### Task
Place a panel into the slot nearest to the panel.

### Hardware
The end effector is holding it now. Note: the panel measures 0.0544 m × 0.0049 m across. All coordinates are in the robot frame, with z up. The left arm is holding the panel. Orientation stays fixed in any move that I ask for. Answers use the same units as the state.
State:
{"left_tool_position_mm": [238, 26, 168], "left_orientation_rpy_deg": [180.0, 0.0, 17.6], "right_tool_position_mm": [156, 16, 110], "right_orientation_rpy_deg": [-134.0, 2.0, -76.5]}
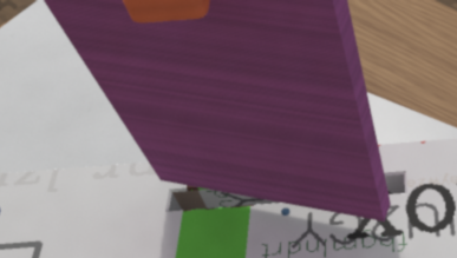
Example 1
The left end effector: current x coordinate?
238
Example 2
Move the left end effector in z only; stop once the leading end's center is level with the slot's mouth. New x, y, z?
[238, 26, 163]
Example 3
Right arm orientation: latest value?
[-134.0, 2.0, -76.5]
